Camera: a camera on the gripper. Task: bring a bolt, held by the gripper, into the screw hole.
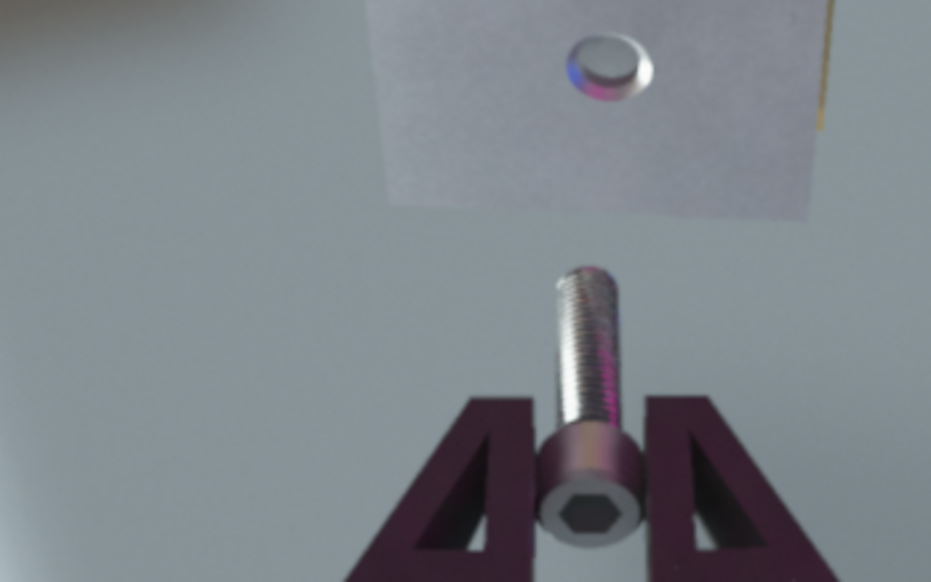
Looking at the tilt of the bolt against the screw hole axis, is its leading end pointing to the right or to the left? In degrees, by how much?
4 degrees left
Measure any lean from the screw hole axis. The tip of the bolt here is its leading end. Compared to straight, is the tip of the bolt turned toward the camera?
No
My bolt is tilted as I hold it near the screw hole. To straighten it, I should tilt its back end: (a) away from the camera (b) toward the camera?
a
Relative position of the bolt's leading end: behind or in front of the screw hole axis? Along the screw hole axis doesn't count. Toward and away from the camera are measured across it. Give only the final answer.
behind
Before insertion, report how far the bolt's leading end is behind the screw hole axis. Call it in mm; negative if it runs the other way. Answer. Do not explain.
8.4
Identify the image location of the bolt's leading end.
(588, 287)
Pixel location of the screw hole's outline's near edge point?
(611, 41)
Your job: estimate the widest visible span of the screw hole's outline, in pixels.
65
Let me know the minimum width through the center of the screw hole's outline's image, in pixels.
52
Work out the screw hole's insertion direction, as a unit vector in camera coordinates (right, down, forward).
[0.09, -0.61, 0.79]
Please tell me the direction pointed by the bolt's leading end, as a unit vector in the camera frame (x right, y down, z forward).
[0.00, -0.53, 0.84]
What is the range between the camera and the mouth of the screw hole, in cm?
14.2 cm
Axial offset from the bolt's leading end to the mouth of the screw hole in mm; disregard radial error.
18.8 mm
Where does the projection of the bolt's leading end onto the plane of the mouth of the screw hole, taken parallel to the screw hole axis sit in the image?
(605, 142)
